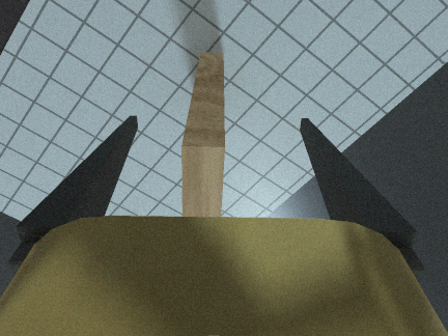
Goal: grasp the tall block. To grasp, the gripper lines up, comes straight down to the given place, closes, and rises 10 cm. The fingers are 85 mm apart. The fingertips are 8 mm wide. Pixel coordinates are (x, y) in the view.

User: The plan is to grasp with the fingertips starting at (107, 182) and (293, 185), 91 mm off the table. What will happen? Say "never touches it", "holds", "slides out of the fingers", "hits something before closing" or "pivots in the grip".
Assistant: holds
